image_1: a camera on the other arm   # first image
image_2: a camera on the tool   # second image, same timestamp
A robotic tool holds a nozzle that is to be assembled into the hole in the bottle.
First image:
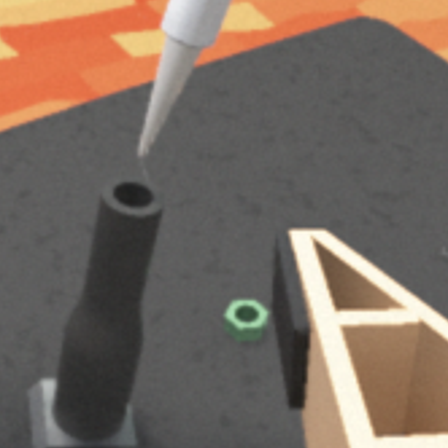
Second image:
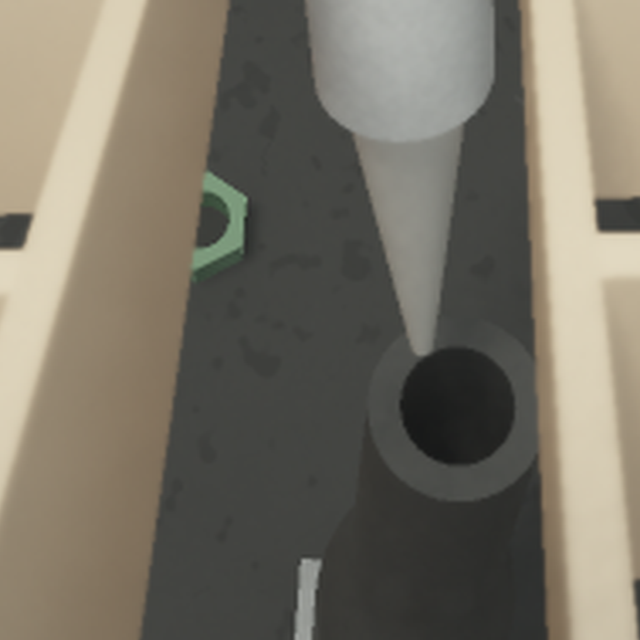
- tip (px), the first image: (141,154)
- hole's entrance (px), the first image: (133,194)
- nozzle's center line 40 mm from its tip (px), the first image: (195,15)
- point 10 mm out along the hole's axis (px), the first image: (139,164)
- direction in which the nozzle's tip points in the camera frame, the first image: [-0.33, 0.79, 0.51]
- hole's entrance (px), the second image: (457,404)
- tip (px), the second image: (422,345)
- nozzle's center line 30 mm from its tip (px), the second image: (407,114)
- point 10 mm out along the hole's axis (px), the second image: (468,358)
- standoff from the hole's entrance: 10 mm
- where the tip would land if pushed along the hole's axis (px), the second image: (414,392)
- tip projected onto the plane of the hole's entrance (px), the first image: (135,185)

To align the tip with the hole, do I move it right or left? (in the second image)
right

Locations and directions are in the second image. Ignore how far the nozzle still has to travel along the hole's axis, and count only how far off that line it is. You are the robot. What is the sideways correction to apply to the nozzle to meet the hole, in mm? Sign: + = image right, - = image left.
+4 mm

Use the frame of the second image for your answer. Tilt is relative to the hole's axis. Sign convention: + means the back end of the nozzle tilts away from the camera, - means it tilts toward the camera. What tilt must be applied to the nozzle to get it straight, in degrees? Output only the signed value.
-9

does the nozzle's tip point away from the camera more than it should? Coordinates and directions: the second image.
no

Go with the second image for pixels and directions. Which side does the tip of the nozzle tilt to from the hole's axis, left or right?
right

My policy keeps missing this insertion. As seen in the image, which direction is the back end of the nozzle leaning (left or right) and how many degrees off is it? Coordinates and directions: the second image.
Left, 8 degrees

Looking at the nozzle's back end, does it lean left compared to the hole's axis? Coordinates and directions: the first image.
no

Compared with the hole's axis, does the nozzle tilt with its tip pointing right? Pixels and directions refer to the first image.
no
